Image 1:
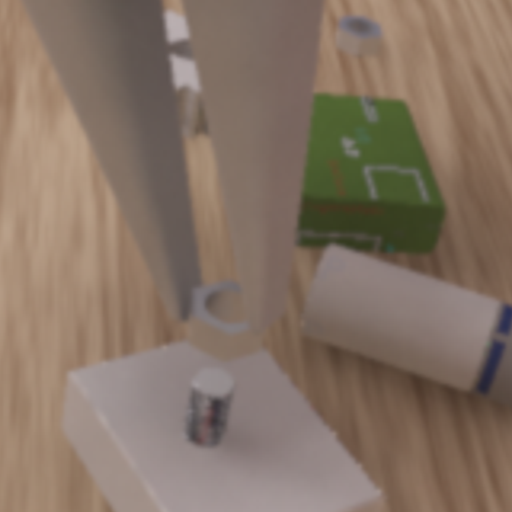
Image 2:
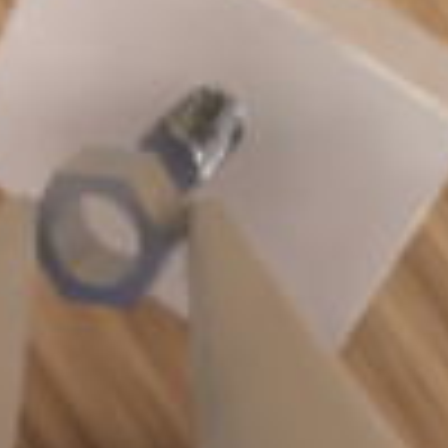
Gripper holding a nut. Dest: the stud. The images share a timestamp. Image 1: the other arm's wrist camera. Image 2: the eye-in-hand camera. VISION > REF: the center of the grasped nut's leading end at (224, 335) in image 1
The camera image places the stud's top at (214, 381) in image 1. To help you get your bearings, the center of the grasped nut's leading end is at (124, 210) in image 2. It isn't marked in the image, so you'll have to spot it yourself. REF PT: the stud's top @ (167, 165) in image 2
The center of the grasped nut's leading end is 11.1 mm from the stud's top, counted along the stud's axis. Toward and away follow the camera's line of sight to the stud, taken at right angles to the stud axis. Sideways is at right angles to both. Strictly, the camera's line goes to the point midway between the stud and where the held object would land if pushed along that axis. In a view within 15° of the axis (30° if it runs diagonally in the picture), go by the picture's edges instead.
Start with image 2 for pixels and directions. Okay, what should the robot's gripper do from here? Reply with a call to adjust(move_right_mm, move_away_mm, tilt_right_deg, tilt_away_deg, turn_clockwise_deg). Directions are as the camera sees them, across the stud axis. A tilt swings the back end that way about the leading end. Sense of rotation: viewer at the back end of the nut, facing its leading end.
adjust(-0.1, -0.1, 0, 0, 0)
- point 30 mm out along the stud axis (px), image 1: (240, 252)
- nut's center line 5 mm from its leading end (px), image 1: (228, 314)
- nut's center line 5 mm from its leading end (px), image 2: (103, 232)
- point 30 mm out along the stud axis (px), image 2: (33, 300)
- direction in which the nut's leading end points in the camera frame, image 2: [0.34, -0.18, 0.92]
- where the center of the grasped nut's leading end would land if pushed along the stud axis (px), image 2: (167, 167)
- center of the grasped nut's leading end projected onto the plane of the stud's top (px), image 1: (214, 380)
